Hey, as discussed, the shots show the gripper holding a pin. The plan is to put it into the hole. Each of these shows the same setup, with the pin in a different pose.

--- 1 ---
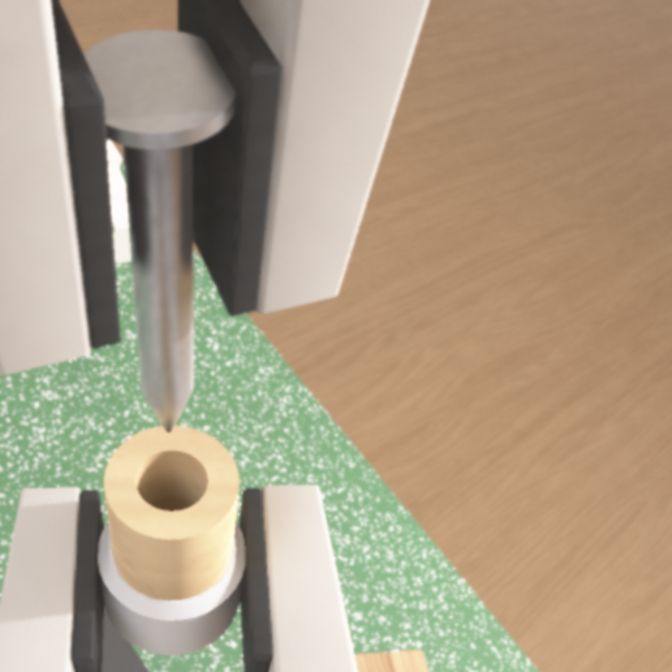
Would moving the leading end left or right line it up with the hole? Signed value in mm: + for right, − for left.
0.2

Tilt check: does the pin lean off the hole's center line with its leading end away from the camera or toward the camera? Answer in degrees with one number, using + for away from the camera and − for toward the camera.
1.1

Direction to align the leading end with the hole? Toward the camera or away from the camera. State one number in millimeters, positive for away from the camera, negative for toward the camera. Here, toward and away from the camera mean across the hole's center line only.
-0.2
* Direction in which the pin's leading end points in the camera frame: [-0.02, 0.55, 0.83]

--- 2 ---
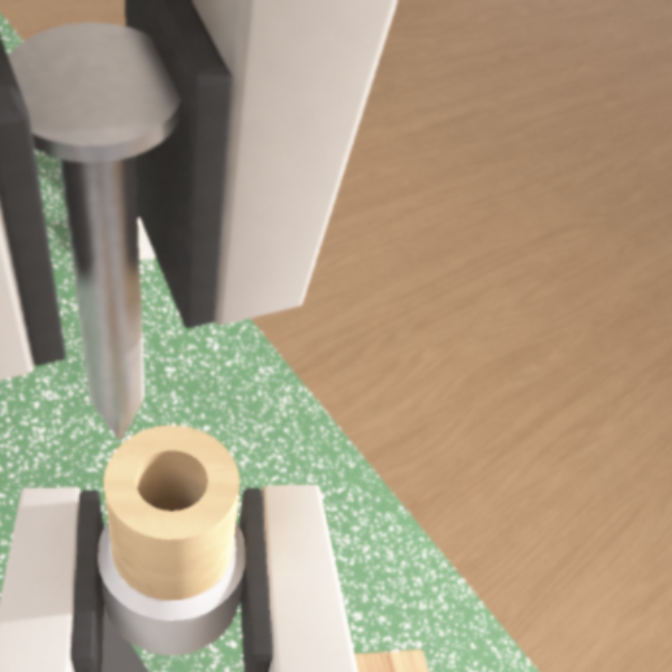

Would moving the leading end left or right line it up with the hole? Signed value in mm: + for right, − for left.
4.2

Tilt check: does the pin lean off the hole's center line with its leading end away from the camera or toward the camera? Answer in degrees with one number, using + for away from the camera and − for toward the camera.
4.0

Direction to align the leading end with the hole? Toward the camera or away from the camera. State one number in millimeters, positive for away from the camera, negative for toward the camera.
2.2
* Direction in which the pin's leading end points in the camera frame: [-0.05, 0.51, 0.86]
